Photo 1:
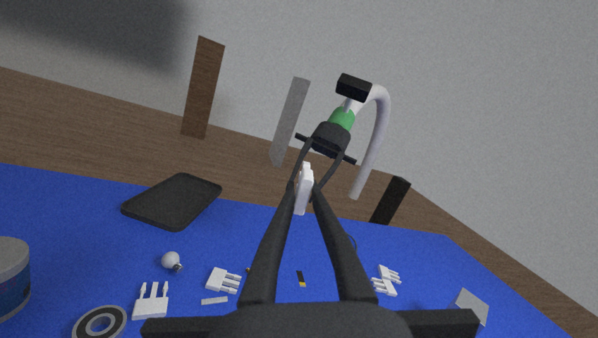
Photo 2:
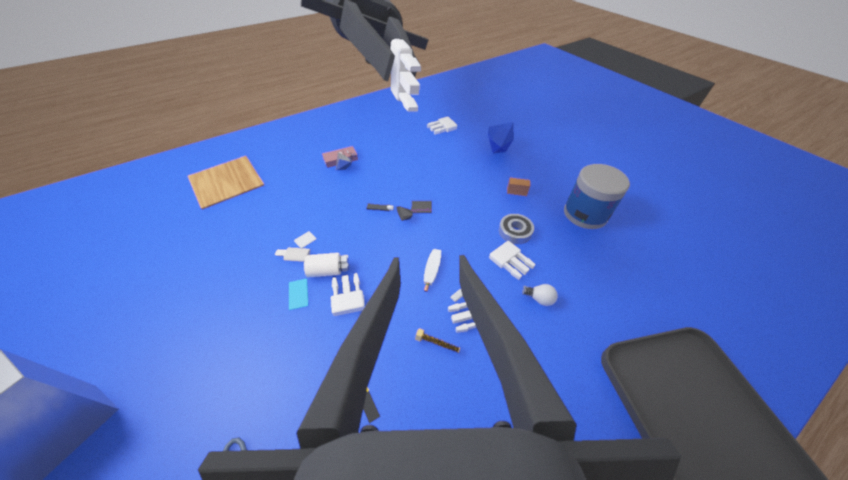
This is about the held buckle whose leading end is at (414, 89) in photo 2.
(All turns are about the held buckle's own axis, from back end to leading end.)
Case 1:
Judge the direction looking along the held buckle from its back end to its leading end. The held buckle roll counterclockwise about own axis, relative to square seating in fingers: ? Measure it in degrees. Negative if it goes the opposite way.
-16.1
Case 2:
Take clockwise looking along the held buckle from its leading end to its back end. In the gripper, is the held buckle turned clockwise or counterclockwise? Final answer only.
Counterclockwise
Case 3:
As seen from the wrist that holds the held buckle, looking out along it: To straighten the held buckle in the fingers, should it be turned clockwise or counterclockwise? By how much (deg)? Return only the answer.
Counterclockwise, 16.1°
